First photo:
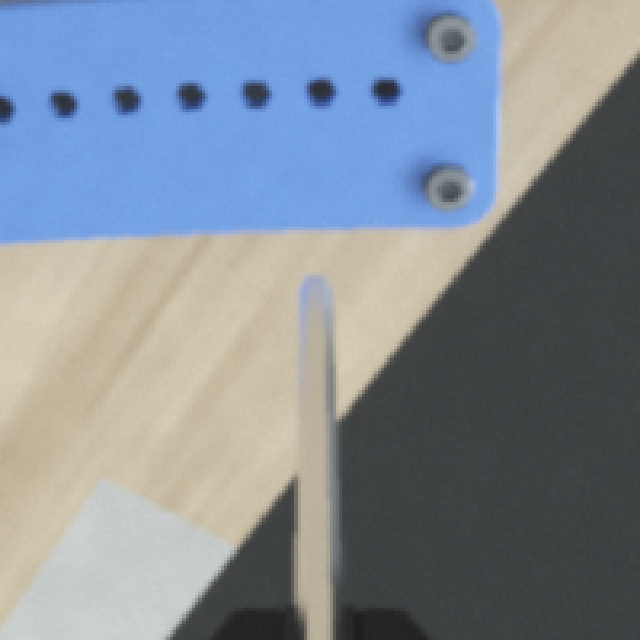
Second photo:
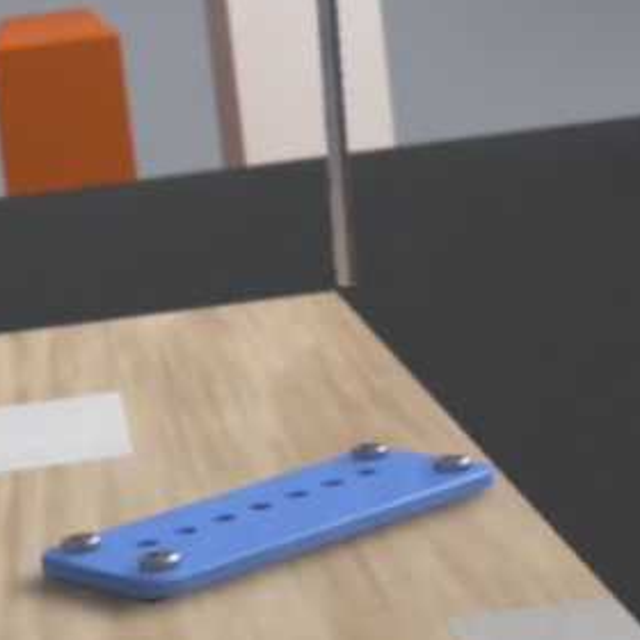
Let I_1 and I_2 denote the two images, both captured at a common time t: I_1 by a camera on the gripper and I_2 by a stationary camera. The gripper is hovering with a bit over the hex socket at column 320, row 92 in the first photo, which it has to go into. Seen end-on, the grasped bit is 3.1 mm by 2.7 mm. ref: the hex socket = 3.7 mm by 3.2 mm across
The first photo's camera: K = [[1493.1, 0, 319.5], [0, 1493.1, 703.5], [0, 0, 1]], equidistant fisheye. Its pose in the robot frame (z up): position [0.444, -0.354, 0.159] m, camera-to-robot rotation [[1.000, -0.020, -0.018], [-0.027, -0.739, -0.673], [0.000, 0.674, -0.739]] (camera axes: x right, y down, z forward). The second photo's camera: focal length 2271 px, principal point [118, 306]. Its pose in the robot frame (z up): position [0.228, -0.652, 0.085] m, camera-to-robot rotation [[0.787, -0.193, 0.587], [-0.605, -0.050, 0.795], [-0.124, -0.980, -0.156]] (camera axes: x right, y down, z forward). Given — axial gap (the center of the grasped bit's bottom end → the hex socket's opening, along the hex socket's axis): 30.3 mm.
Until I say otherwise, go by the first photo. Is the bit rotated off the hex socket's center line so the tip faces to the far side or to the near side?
near side

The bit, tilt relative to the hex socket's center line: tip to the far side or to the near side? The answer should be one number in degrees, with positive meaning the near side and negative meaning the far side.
3

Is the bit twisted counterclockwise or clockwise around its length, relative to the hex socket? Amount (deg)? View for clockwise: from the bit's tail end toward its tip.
Unclear from this view: probably between 26° clockwise and 3° counterclockwise. I'd look again from closer, or from another side.

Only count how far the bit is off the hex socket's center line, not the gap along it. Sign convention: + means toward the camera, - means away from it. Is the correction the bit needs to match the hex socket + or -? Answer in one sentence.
The correction is +.
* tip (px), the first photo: [316, 287]
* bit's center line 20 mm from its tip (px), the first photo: [317, 406]
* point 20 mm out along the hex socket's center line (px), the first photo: [320, 159]
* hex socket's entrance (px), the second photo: [332, 483]
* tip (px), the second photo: [347, 284]
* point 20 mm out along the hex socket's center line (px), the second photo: [317, 350]
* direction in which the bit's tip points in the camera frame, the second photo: [0.09, 0.98, 0.19]
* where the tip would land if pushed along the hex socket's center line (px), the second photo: [370, 491]
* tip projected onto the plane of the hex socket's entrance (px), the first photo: [316, 167]

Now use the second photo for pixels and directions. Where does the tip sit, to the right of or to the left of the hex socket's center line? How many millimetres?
right, 5 mm
